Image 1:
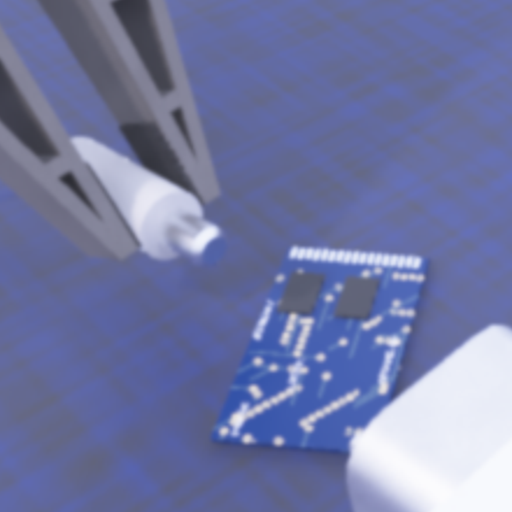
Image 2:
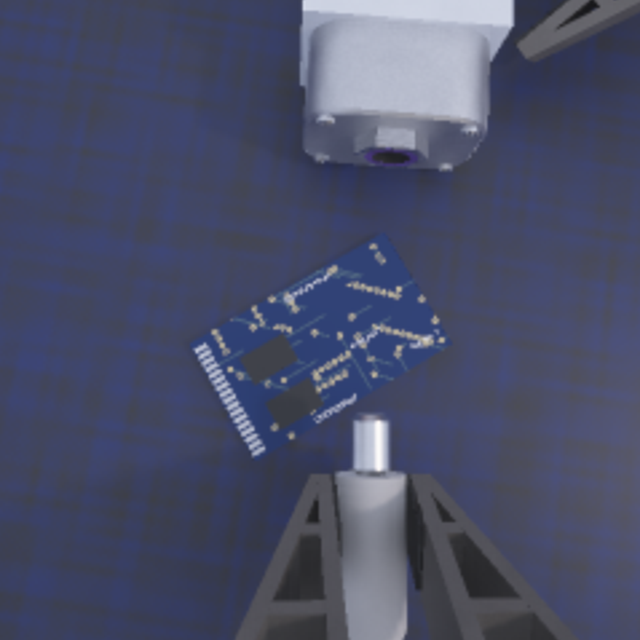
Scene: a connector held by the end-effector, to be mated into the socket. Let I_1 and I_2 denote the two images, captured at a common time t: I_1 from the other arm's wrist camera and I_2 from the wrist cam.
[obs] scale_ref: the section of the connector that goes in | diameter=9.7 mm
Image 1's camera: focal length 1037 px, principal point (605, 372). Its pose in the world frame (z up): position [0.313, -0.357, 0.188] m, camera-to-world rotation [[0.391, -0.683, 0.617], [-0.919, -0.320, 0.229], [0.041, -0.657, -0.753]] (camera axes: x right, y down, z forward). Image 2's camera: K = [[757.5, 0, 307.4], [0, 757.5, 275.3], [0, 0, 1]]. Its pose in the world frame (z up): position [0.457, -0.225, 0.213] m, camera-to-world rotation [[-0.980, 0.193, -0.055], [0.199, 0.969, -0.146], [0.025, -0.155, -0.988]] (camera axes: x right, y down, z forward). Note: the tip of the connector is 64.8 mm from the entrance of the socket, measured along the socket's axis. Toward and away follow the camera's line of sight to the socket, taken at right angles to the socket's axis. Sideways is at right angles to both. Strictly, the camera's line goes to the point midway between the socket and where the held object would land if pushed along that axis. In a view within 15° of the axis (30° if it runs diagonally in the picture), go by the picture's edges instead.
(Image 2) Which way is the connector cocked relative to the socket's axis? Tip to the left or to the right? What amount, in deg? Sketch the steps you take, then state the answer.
Tip at (370, 414)
50 mm back along its center line: (371, 634)
If it were straight, that would be at (358, 636)
The difference has a component of 12.8 px to the right
At about 4.39 px/mm, that's 12.8 / 4.39 = 2.9 mm
Its rear end leans asin(2.9 / 50) = 3° that way, so its tip points to the left
=> 3° left

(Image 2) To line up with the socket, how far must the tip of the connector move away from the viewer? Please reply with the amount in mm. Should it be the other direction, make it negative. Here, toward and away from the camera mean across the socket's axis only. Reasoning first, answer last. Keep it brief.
Image 2: tip at (370, 414), socket at (391, 157)
Image 1: tip at (214, 250), socket at (418, 412)
Let g be the gap along the axis, d the offset away from image 2's camera, and s the offset to the right in image 2
s ≈ -1.6 mm
In image 2 it looks 60.5 mm out along the axis: 0.95 g + 0.31 d = 60.5
In image 1 it looks 57.2 mm out along the axis: 0.87 g - 0.42 d + 0.27 s = 57.2
Solving: g = 64.7 mm, d = -3.2 mm
=> 3.2

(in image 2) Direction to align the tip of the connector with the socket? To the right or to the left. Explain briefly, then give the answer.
Tip at (370, 414), socket at (391, 157)
Gap along the axis ≈ 64.8 mm
Pushed straight in, it lands at (384, 153)
Its miss has a component of 6.4 px to the left
Scale that way ≈ 3.95 px/mm
Offset = 6.4 / 3.95 = 1.6 mm
=> Right
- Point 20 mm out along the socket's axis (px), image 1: (348, 363)
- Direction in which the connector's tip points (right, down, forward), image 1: [0.82, 0.44, -0.37]
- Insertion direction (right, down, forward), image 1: [0.78, 0.49, -0.38]
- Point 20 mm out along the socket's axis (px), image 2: (386, 234)
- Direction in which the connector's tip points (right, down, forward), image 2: [0.01, -0.99, 0.13]
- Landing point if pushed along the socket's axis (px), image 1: (423, 396)
